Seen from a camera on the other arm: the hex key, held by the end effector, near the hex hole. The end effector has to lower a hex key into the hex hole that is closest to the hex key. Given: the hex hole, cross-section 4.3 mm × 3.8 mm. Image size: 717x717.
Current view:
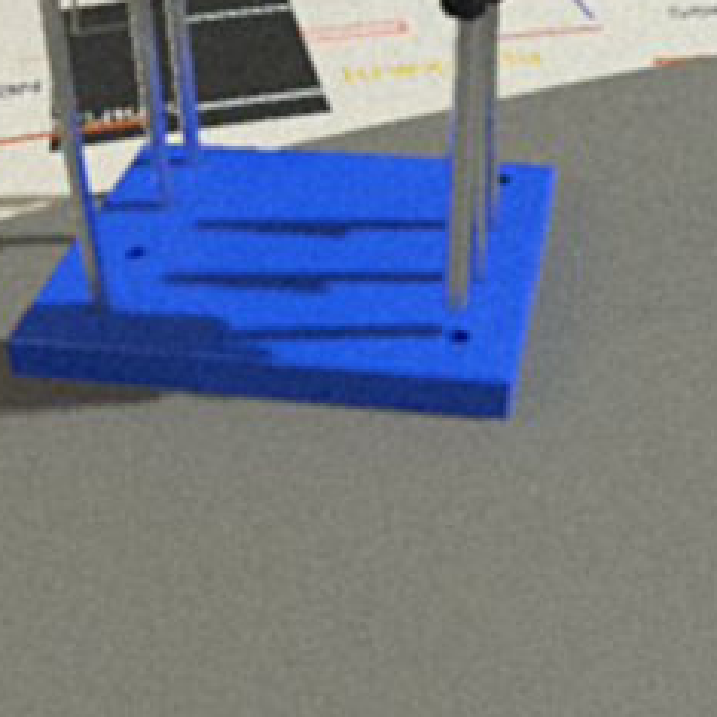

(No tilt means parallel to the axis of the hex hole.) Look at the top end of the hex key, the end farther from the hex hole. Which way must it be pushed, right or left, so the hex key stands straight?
Left

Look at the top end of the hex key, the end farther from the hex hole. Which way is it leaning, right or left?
Right

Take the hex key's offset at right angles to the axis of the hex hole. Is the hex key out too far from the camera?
Yes

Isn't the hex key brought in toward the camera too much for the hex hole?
No

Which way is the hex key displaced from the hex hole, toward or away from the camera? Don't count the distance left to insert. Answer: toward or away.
away
